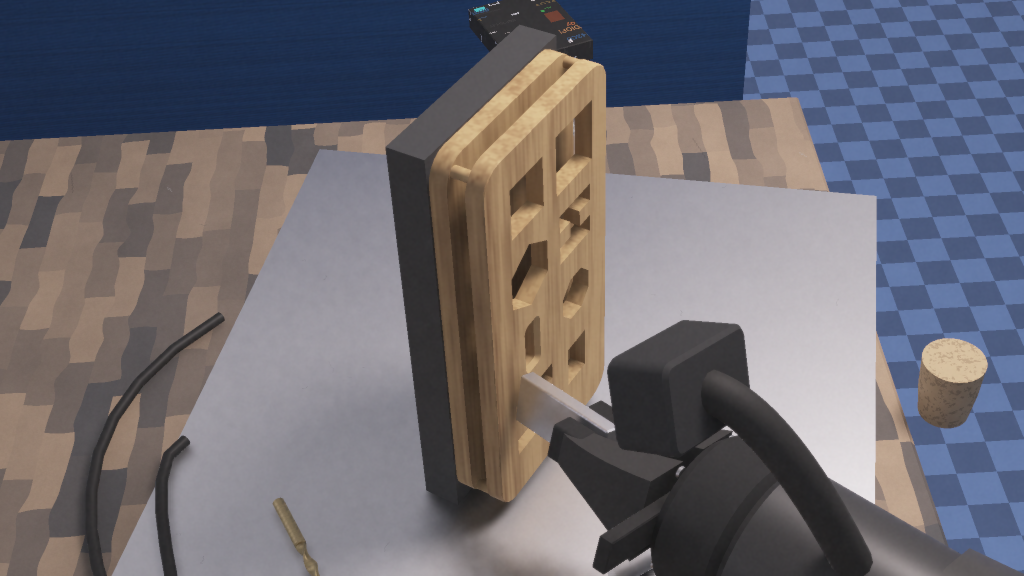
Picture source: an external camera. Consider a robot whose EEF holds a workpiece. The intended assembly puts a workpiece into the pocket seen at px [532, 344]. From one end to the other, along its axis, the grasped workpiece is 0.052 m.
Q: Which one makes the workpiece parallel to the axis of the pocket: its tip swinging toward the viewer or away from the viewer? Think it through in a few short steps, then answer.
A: If it were straight, the workpiece would be seen about 68° from end-on
It's seen about 52° from end-on
Its rear end leans 68 - 52 = 16° toward the viewer, so its tip points away from the viewer
Final answer: toward
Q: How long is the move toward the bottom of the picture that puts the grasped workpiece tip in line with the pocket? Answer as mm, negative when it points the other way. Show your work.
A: Tip at (524, 395), pocket at (532, 344)
Gap along the axis ≈ 3.4 mm
Pushed straight in, it lands at (517, 392)
Its miss has a component of 50.5 px toward the bottom of the picture
Scale that way ≈ 2.38 px/mm
Offset = 50.5 / 2.38 = 21.2 mm
Final answer: -21.2
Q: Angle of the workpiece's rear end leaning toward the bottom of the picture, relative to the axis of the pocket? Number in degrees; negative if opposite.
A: +9
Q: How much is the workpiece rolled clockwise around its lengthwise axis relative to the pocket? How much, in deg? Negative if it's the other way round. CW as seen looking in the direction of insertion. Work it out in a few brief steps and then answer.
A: Across its tip, its midline runs from (521, 416) to (526, 374)
Matched to the pocket, that would run from (527, 413) to (520, 377)
So it's rolled about 18° clockwise
Final answer: +18
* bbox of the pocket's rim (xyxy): [527, 318, 538, 370]
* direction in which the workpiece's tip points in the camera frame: [-0.65, -0.39, 0.65]
